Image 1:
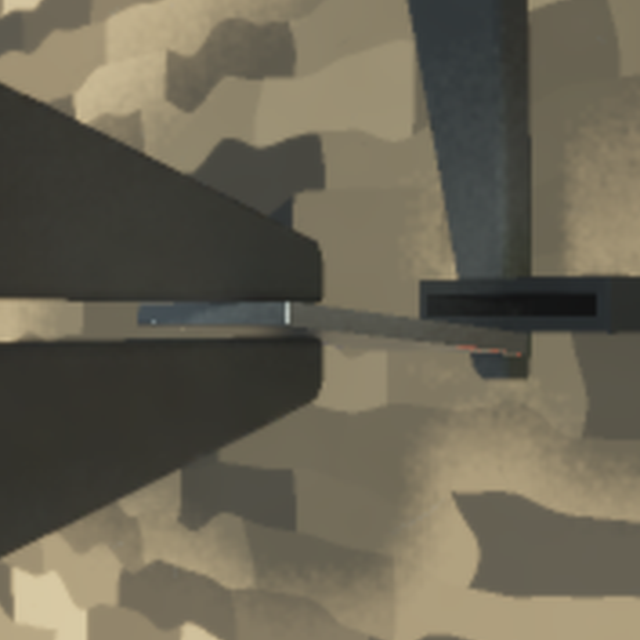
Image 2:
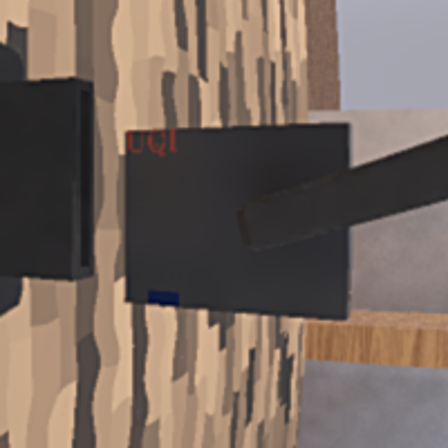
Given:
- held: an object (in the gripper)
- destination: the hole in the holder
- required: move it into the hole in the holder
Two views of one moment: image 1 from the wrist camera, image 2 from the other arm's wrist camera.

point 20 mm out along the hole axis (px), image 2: (223, 179)

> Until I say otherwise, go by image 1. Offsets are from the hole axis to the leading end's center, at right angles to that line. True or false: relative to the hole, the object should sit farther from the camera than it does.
False
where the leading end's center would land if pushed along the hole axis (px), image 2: (99, 216)

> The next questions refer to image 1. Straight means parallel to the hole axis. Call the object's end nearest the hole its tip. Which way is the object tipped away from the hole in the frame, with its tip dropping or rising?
dropping

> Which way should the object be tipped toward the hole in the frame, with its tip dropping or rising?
rising
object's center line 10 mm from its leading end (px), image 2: (191, 218)
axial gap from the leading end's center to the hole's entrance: 4 mm
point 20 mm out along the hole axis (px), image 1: (372, 302)
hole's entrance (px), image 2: (85, 179)
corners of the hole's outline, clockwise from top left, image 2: (80, 89), (89, 91), (89, 266), (80, 268)
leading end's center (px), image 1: (444, 342)
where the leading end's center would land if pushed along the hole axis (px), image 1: (471, 342)
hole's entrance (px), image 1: (506, 305)
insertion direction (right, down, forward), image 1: [0.77, 0.00, 0.64]
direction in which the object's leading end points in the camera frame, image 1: [0.76, 0.09, 0.64]
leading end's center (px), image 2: (127, 216)

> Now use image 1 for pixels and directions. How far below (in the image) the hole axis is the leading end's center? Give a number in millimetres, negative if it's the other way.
4

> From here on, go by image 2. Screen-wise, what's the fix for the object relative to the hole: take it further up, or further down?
Take it further up on the screen.
